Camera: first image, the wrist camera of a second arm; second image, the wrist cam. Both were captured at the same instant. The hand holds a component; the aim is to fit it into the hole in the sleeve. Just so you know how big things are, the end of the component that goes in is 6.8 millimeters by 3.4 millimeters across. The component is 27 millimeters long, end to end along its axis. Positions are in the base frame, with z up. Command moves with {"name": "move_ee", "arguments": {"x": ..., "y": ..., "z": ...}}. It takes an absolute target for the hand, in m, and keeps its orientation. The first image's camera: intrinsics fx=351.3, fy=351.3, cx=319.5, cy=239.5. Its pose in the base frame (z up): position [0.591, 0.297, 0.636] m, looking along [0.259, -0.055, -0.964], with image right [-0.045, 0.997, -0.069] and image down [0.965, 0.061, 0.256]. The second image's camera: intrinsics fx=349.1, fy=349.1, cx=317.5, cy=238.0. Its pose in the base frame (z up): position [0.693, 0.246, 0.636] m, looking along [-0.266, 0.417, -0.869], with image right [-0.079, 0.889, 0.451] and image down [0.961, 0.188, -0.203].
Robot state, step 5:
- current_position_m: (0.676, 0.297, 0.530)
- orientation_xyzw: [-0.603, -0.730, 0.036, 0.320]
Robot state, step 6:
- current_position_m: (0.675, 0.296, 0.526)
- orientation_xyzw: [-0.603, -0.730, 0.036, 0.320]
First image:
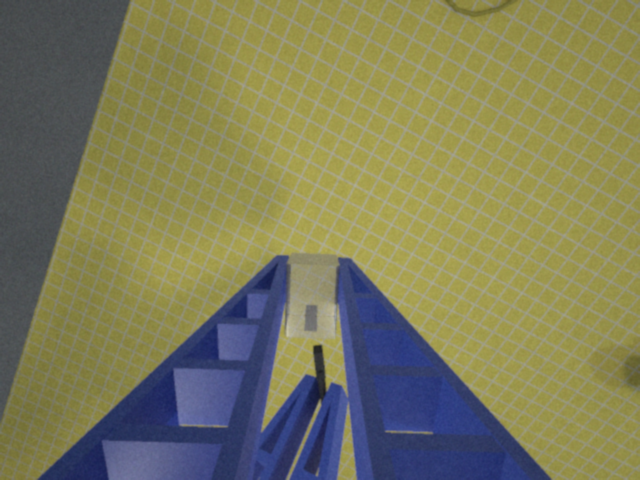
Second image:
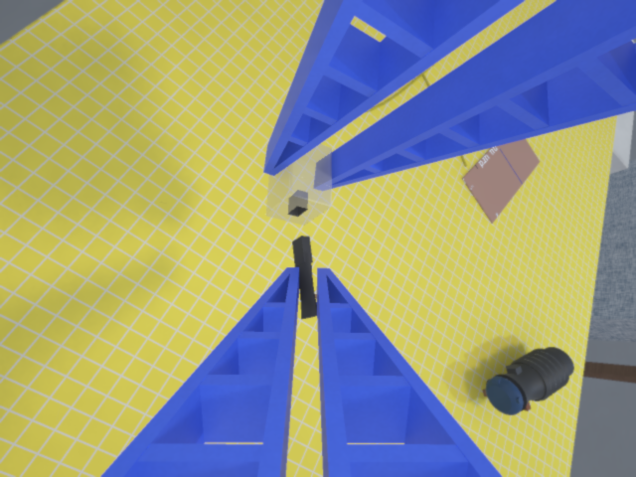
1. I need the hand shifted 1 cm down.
{"name": "move_ee", "arguments": {"x": 0.675, "y": 0.296, "z": 0.516}}

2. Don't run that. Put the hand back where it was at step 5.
{"name": "move_ee", "arguments": {"x": 0.676, "y": 0.297, "z": 0.530}}

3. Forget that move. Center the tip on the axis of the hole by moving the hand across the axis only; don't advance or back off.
{"name": "move_ee", "arguments": {"x": 0.675, "y": 0.293, "z": 0.528}}
